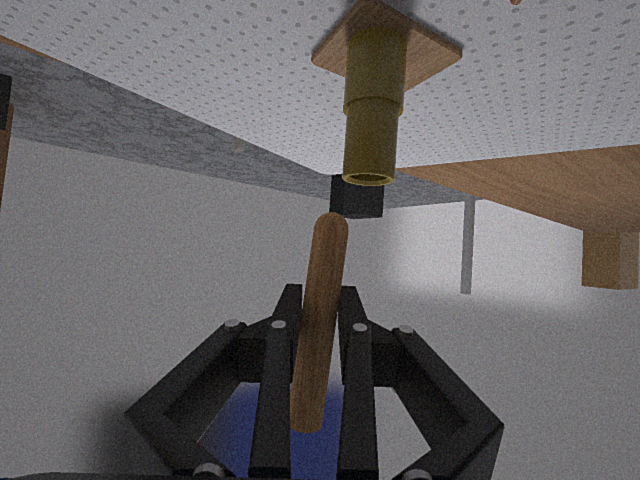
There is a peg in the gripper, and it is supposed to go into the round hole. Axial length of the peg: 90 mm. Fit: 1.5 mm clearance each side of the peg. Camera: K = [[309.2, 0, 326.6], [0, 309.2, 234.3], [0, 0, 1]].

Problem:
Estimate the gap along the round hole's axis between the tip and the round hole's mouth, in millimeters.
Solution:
19.0
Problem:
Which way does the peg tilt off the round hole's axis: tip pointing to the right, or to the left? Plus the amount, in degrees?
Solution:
4° right
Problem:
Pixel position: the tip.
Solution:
(333,212)
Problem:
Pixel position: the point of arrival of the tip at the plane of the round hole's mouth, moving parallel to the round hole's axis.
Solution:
(336,170)
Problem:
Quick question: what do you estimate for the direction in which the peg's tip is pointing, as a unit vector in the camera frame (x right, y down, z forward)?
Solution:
[0.14, -0.99, 0.05]
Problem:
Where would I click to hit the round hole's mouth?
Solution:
(368,179)
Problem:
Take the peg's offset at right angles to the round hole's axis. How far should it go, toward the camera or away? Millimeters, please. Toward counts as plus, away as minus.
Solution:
-14.8 mm
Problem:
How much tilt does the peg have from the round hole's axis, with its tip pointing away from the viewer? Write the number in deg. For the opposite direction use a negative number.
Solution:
0
